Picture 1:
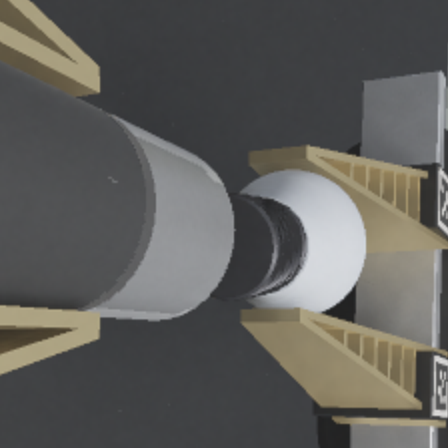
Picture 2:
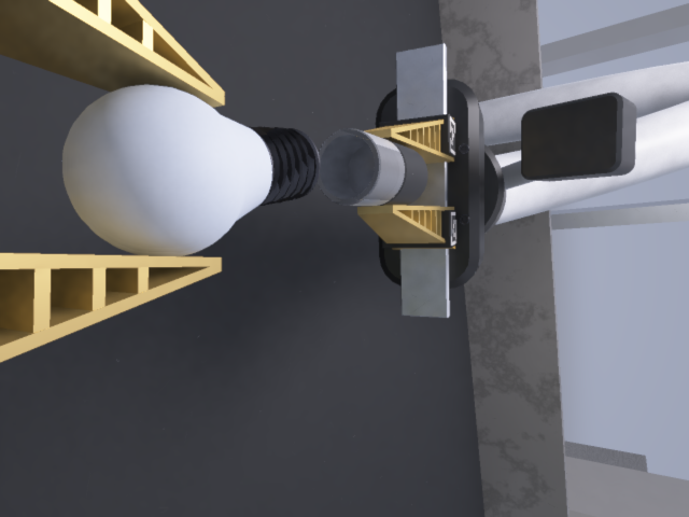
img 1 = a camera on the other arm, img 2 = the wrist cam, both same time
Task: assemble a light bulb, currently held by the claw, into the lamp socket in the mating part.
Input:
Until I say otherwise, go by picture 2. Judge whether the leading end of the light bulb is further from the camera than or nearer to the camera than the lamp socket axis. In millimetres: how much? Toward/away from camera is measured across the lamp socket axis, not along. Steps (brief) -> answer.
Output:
Picture 2: leading end at [294, 164], lamp socket at [346, 167]
Picture 1: leading end at [226, 247], lamp socket at [157, 233]
Let g be the gap along the axis, d the offset away from picture 2's camera, and s the offset downward in picture 2
s ≈ 1.5 mm
In picture 2 it looks 12.5 mm out along the axis: 0.5 g + 0.87 d - 0.01 s = 12.5
In picture 1 it looks 10.4 mm out along the axis: 0.53 g - 0.74 d - 0.41 s = 10.4
Solving: g = 22.7 mm, d = 1.4 mm
So: 1.4 mm further
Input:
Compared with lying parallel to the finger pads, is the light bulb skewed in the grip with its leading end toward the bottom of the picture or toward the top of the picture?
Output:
up
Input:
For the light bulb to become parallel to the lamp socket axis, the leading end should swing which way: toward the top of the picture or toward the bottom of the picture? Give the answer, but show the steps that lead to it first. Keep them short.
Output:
Leading end at [294, 164]
30 mm back along its center line: [188, 172]
If it were straight, that would be at [194, 147]
The difference has a component of 25.9 px toward the bottom of the picture
At about 5.61 px/mm, that's 25.9 / 5.61 = 4.6 mm
Its rear end leans asin(4.6 / 30) = 9° that way, so its leading end points toward the top of the picture
So: down
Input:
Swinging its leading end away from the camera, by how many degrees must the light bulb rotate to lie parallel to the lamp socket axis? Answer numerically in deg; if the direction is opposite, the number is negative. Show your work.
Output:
Leading end at [294, 164]
30 mm back along its center line: [188, 172]
If it were straight, that would be at [194, 147]
The difference has a component of 4.6 px further from the camera
At about 3.85 px/mm, that's 4.6 / 3.85 = 1.2 mm
Its rear end leans asin(1.2 / 30) = 2° that way, so its leading end points nearer to the camera
So: 2
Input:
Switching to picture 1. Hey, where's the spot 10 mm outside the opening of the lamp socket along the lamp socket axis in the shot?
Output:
[196, 244]
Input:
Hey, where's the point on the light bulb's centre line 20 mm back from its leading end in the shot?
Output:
[268, 245]
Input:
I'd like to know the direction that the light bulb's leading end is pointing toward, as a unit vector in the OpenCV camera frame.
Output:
[-0.22, 0.14, -0.96]
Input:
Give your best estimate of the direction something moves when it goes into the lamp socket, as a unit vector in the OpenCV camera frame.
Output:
[-0.30, 0.00, -0.95]
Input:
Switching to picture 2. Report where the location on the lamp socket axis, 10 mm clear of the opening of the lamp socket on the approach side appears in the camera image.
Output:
[327, 163]
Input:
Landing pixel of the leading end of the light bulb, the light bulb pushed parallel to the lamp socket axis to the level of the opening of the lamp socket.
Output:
[340, 171]
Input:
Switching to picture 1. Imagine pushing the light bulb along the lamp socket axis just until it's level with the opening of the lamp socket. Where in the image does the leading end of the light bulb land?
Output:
[145, 225]
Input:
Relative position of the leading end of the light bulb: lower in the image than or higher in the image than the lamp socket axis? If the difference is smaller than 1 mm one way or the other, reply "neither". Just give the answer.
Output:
neither
